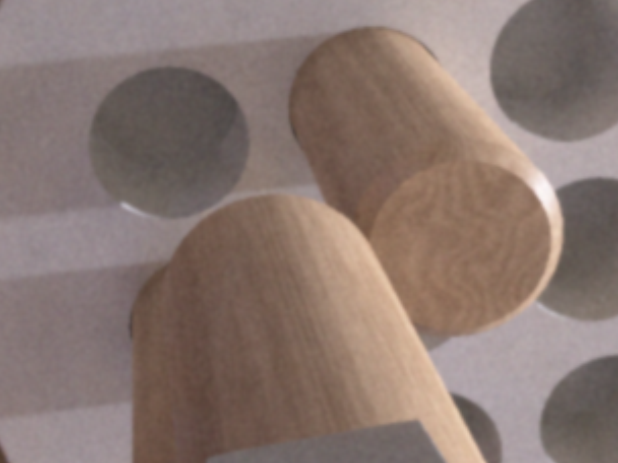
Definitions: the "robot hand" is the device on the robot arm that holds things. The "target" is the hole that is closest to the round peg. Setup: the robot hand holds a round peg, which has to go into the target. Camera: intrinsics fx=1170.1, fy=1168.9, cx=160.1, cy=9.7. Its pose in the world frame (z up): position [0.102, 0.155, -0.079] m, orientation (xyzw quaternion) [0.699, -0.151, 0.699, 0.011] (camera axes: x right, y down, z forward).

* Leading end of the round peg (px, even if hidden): (269, 290)
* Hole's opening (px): (169, 144)
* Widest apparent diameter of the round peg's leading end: 184 px
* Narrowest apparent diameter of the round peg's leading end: 168 px
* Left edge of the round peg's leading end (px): (178, 306)
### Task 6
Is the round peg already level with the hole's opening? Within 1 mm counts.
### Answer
No
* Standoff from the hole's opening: 51 mm
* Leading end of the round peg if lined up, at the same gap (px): (183, 306)
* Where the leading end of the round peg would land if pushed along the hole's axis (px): (230, 132)
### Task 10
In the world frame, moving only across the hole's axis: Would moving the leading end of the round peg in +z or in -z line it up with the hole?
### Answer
-z
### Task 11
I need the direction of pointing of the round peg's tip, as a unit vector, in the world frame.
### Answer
[1.00, 0.00, -0.02]
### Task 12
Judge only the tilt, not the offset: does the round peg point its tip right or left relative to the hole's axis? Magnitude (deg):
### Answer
1° left
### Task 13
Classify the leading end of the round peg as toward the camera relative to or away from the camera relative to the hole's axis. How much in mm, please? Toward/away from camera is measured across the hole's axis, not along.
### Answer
0 mm
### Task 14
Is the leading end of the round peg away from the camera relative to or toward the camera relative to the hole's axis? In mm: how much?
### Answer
0 mm
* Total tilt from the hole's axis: 1°
